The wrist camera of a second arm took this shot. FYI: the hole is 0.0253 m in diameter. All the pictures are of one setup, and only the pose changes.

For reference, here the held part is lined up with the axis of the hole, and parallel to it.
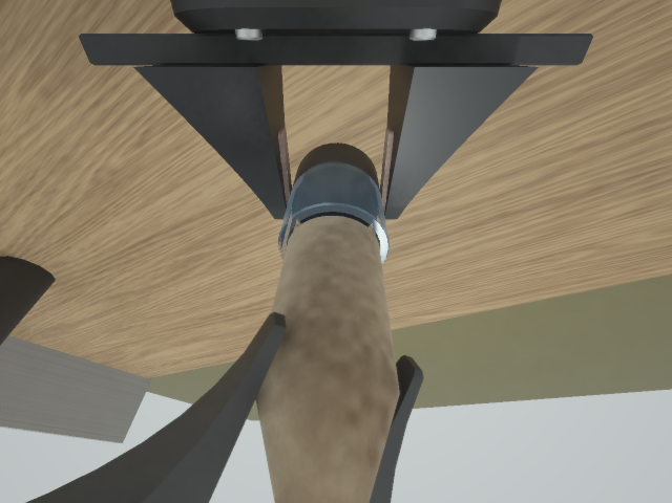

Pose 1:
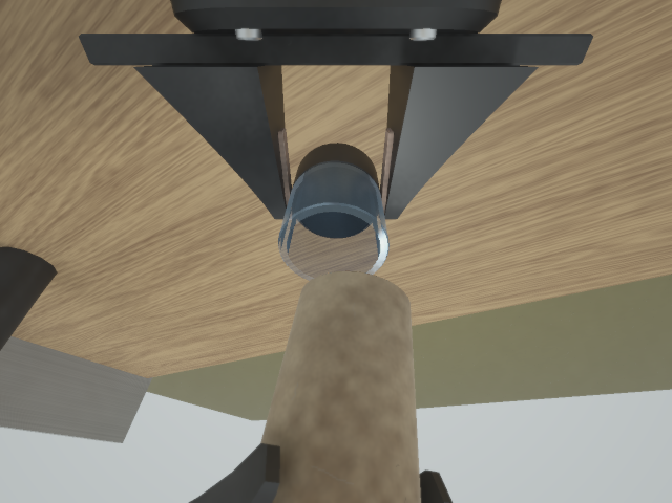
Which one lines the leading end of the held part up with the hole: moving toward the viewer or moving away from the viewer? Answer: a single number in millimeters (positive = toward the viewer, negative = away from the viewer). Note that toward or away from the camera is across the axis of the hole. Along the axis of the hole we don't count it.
1
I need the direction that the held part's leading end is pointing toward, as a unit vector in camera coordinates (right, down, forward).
[0.14, -0.73, 0.67]
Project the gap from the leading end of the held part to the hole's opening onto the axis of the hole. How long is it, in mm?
17 mm

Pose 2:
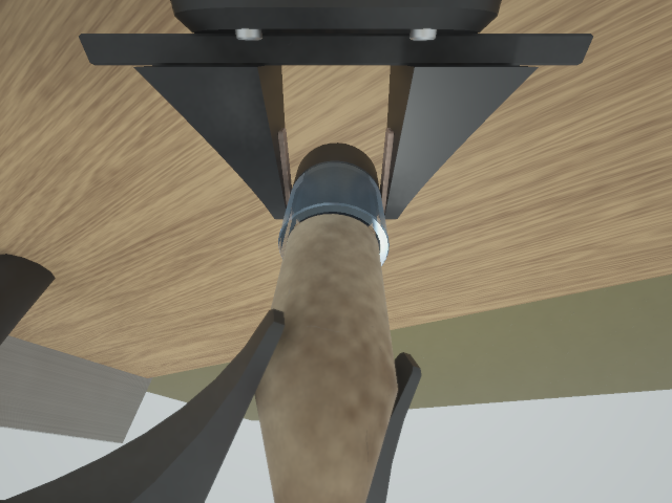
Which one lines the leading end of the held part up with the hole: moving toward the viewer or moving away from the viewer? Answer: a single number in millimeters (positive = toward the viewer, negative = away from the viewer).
0
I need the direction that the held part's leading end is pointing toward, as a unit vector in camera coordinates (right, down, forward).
[0.03, -0.68, 0.73]
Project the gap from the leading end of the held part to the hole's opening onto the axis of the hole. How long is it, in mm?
0 mm

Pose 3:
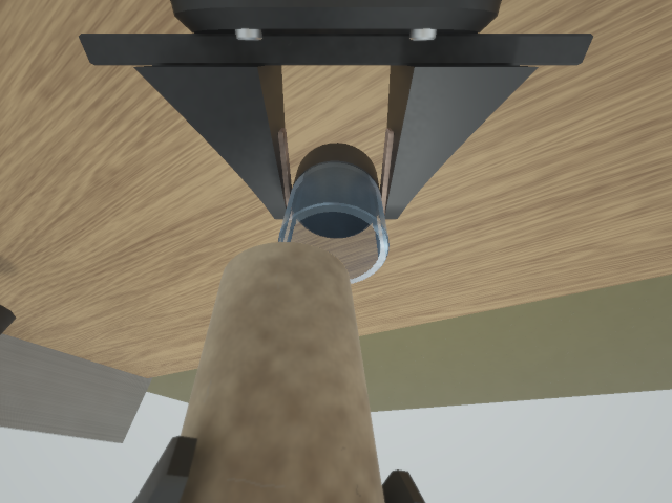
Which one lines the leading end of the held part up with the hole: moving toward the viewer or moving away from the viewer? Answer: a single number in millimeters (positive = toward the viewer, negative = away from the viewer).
-7
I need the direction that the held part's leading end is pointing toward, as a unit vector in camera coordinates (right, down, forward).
[-0.09, -0.72, 0.69]
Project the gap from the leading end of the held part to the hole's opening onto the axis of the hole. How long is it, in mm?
19 mm

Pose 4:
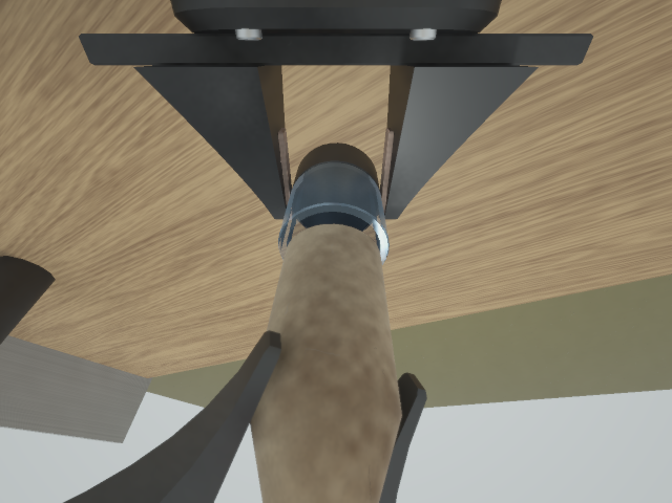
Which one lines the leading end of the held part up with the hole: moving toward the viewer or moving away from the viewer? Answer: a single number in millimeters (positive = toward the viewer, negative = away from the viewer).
0
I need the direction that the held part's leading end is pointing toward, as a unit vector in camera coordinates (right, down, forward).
[0.03, -0.68, 0.73]
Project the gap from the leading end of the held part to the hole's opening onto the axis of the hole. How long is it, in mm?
4 mm

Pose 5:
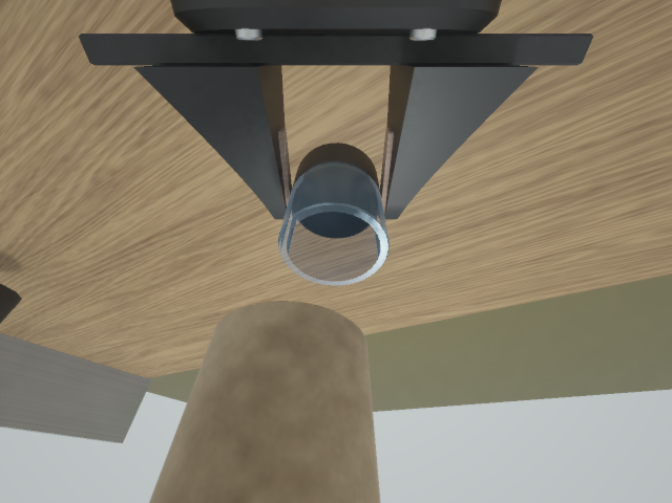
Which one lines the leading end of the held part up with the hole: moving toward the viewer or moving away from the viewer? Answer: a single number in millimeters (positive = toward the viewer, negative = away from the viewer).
-7
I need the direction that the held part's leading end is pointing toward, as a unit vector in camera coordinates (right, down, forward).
[0.01, -0.67, 0.74]
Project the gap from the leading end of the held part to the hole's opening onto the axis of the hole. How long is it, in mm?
32 mm

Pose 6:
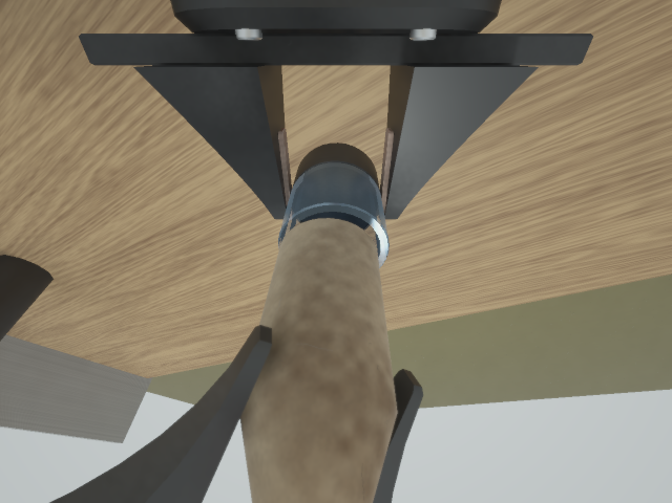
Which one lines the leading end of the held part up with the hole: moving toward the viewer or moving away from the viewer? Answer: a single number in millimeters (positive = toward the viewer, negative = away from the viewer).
-2
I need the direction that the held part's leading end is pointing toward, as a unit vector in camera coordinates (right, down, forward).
[0.03, -0.68, 0.73]
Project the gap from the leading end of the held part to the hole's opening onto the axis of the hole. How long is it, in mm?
4 mm

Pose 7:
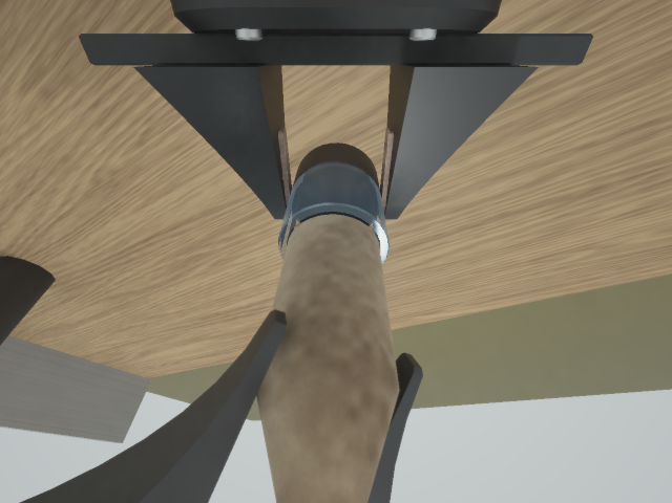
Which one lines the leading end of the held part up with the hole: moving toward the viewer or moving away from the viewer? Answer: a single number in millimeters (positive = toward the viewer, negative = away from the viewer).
0
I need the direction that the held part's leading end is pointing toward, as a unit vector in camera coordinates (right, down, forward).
[0.03, -0.68, 0.73]
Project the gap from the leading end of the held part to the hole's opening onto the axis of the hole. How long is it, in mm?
0 mm
